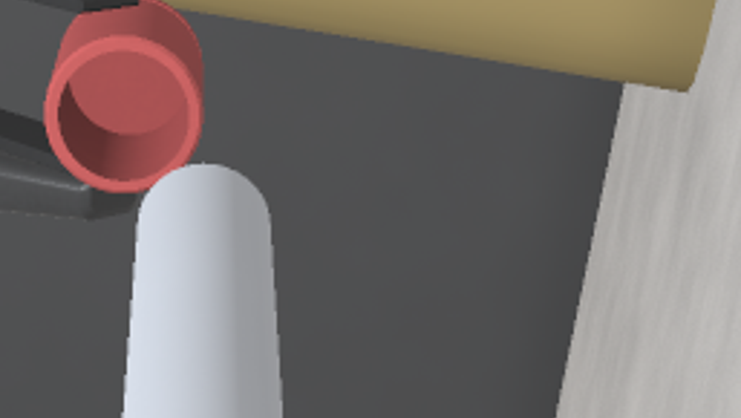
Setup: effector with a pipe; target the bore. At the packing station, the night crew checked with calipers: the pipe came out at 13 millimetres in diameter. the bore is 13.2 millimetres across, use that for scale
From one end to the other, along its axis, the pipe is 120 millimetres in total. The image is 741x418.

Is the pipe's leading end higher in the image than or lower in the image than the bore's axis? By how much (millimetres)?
8.3 mm lower
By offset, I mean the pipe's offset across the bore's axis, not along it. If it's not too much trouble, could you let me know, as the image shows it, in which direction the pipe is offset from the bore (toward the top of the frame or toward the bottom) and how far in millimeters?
Toward the bottom of the frame, 8.3 mm
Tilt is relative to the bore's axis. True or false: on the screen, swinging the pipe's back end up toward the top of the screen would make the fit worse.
False
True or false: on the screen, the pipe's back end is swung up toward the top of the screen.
False
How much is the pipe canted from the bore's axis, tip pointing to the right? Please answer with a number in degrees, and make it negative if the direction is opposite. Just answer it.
0
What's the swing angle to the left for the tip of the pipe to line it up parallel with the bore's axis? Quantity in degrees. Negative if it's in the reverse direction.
0
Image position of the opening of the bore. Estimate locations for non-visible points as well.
(123, 116)
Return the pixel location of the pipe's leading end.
(203, 227)
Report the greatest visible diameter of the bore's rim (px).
132
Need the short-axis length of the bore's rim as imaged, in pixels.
129
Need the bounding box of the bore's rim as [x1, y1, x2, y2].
[58, 51, 188, 180]
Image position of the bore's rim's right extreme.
(189, 116)
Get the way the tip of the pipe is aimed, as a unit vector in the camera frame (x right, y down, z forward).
[0.00, -0.50, 0.86]
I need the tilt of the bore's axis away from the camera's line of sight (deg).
13
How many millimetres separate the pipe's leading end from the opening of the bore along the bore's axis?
Can't tell exactly from nearly end-on: probably 0 to 14 mm. A look from the side would settle it.
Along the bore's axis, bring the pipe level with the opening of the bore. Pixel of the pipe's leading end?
(203, 197)
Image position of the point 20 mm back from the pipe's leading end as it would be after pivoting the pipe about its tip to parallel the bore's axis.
(204, 289)
